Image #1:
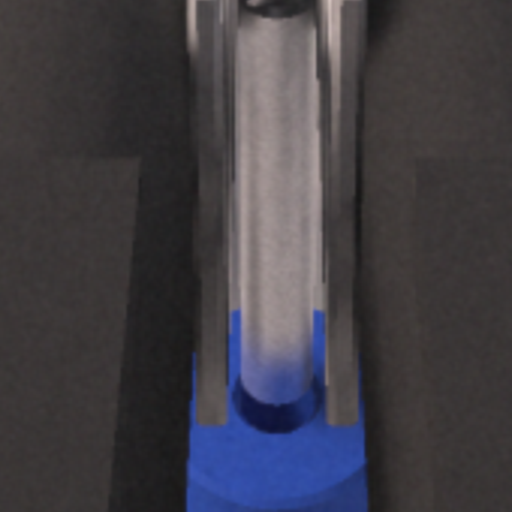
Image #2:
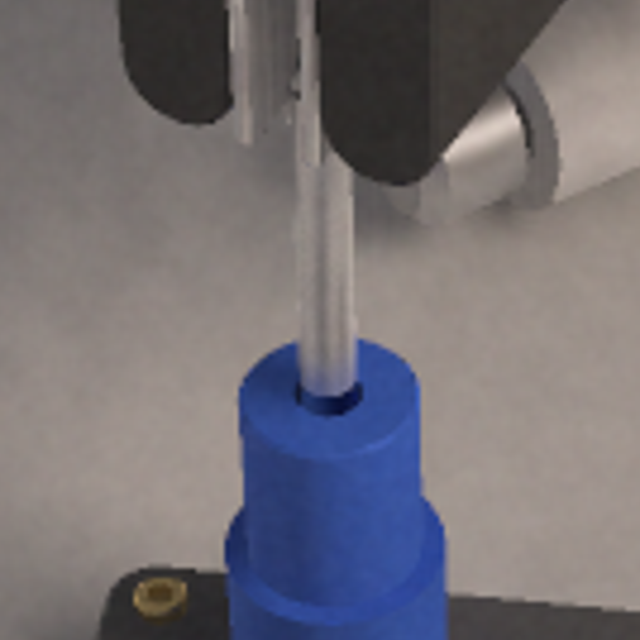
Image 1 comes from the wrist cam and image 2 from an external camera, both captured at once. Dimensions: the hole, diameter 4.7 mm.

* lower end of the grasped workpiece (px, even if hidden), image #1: (277, 378)
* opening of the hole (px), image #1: (277, 395)
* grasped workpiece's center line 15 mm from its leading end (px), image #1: (277, 186)
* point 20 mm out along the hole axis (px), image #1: (279, 134)
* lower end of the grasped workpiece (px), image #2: (328, 382)
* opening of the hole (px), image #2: (328, 393)
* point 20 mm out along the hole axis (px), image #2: (321, 195)
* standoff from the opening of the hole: 1 mm
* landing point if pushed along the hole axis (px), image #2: (328, 394)
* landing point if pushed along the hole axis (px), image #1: (276, 393)
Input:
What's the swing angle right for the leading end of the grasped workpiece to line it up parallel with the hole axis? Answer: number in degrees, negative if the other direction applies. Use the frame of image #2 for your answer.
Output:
0
